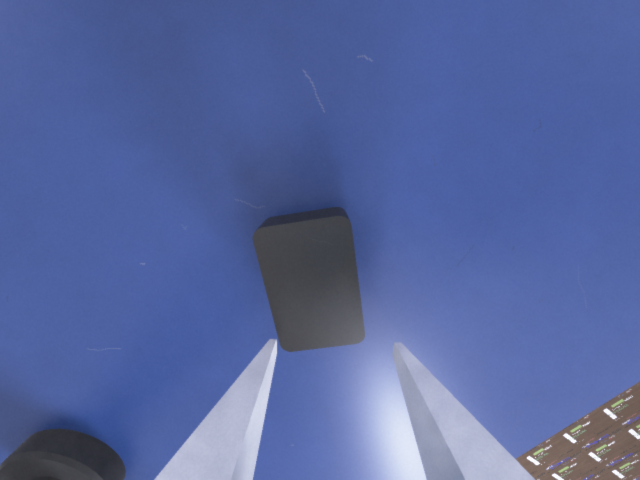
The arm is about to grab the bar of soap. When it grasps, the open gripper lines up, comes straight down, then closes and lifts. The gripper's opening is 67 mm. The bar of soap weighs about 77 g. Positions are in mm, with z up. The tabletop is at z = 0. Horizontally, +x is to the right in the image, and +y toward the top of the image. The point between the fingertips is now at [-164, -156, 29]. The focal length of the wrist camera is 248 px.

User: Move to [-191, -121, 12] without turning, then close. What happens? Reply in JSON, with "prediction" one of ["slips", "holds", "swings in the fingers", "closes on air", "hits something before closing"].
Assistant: {"prediction": "hits something before closing"}

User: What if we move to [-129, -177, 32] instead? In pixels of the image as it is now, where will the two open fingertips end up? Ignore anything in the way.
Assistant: [337, 377] and [450, 380]

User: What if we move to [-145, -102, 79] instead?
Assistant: [300, 321] and [512, 326]

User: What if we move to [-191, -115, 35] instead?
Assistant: [217, 286] and [350, 289]

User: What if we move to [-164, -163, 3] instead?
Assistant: [284, 326] and [381, 329]

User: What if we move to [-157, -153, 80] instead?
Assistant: [270, 435] and [447, 440]

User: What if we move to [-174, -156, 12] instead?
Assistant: [266, 325] and [370, 328]
